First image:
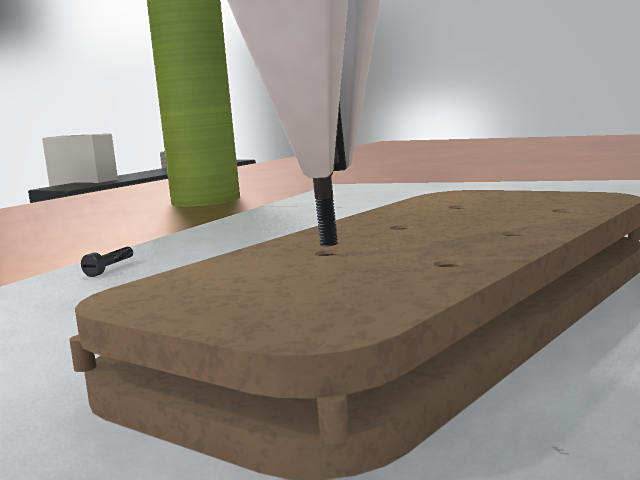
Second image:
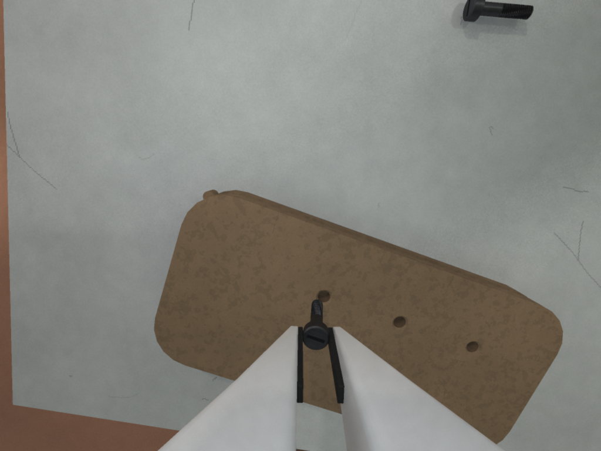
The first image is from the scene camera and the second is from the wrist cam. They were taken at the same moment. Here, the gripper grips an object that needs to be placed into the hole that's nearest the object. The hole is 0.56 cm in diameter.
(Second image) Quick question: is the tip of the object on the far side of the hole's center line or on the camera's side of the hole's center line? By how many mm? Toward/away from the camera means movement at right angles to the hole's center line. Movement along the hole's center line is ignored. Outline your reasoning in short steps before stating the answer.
The second image: tip at (317, 304), hole at (324, 297)
The first image: tip at (329, 243), hole at (327, 252)
Let g be the gap along the axis, d the offset away from the second image's camera, and s the offset to the right in the second image
s ≈ -3.4 mm
In the second image it looks 2.4 mm out along the axis: 0.44 g + 0.9 d + 0.03 s = 2.4
In the first image it looks 2.4 mm out along the axis: 0.98 g - 0.04 d + 0.21 s = 2.4
Solving: g = 3.2 mm, d = 1.2 mm
Answer: far side, 1.2 mm

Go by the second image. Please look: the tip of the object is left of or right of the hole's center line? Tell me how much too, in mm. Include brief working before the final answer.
Tip at (317, 304), hole at (324, 297)
Gap along the axis ≈ 3.2 mm
Pushed straight in, it lands at (316, 300)
Its miss has a component of 7.8 px left
Scale that way ≈ 2.25 px/mm
Offset = 7.8 / 2.25 = 3.5 mm
Answer: left, 3.5 mm

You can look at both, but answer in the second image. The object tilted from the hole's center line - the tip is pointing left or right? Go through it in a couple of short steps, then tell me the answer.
Tip at (317, 304)
20 mm back along its center line: (316, 329)
If it were straight, that would be at (320, 330)
The difference has a component of 3.9 px left
At about 2.72 px/mm, that's 3.9 / 2.72 = 1.4 mm
Its back end leans asin(1.4 / 20) = 4° that way, so its tip points right
Answer: right

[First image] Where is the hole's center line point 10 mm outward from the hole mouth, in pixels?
(324, 216)

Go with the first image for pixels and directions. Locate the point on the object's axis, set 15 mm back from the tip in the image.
(323, 188)

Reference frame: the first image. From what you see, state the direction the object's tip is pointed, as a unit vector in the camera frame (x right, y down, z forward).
[0.10, 0.96, 0.26]

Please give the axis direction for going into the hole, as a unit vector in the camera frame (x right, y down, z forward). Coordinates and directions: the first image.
[0.08, 0.98, 0.19]

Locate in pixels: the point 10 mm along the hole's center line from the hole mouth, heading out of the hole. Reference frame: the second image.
(326, 308)

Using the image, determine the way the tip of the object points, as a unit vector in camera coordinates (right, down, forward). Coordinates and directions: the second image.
[0.08, -0.21, 0.97]

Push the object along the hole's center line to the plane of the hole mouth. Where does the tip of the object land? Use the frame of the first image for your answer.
(330, 255)

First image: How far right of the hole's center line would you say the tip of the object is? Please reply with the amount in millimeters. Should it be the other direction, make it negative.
0.5

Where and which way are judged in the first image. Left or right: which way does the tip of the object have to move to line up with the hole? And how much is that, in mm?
left, 0.5 mm
